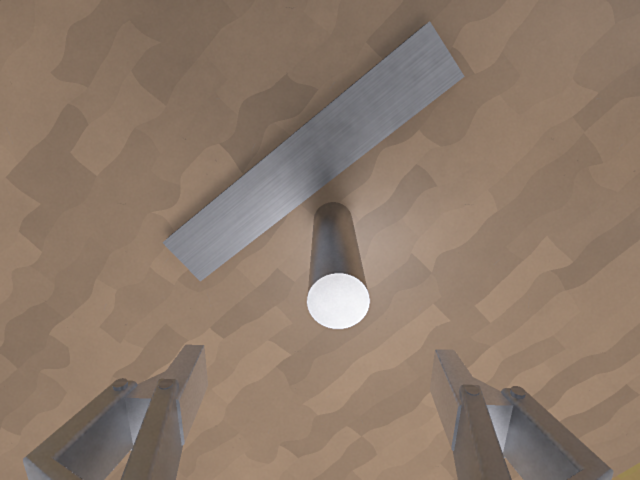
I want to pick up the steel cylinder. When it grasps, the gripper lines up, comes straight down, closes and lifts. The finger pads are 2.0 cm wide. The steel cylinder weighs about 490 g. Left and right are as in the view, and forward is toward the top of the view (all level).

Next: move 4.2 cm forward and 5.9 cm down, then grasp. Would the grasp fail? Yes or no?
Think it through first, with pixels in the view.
Open fingertips: (229, 221) and (410, 224)
Their height above the table: 7.4 cm
Way in: clear.
The fingers overlap it by 4.0 cm from their tips.
They only catch its edge, so the first finger pushes it aside.
Answer: Yes
